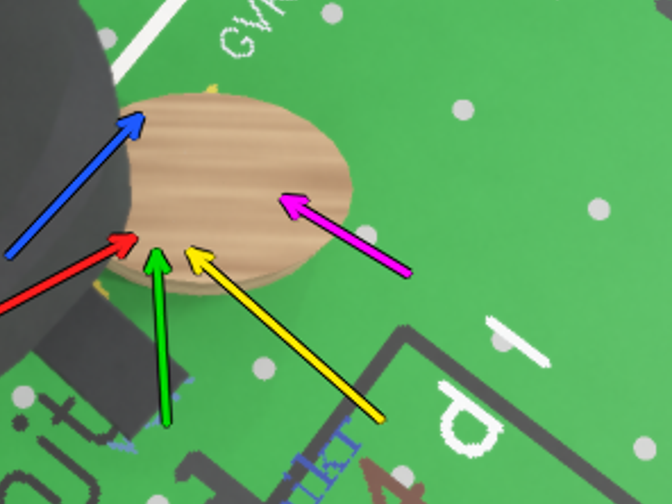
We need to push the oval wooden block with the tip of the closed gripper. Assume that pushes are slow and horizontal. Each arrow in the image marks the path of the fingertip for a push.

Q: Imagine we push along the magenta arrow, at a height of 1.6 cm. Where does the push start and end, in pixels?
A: From [407, 273] to [284, 198]

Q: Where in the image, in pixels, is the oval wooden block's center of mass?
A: [202, 199]

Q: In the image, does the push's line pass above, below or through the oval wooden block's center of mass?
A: Above it

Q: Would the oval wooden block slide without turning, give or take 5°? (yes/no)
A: no
